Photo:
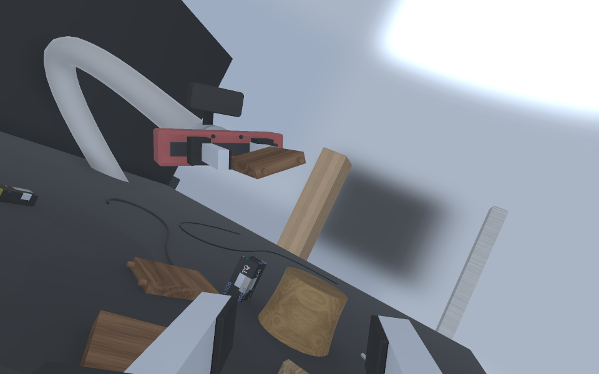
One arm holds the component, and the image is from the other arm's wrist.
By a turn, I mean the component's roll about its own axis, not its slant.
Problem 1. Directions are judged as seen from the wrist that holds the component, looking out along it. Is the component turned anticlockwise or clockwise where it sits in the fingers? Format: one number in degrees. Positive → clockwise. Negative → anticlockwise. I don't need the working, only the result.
15.1
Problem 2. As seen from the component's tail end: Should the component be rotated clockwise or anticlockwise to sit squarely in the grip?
Anticlockwise
